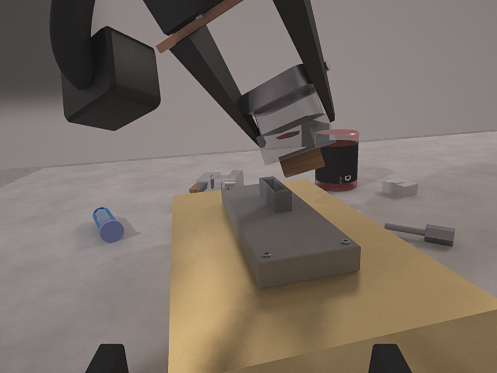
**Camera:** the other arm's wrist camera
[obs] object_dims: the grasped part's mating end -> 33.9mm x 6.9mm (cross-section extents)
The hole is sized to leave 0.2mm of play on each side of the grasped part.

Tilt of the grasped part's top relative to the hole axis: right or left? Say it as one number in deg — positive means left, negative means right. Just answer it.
17
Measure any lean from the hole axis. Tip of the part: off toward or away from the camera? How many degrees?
Toward, 13°
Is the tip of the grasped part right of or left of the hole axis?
Right
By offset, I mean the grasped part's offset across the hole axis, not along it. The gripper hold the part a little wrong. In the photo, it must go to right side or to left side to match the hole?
Left side
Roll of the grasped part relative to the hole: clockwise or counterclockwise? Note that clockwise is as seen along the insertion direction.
Counterclockwise
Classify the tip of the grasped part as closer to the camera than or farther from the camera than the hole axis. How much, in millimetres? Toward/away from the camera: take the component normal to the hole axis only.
Unclear from this view: probably between 5.0 mm farther and 16.0 mm farther. A closer look or another angle would help.
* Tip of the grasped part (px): (306, 171)
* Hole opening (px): (274, 183)
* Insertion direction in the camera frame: [0.06, 0.96, 0.28]
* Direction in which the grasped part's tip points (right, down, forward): [0.31, 0.95, 0.02]
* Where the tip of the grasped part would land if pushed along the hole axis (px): (306, 179)
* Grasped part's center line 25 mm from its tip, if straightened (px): (306, 136)
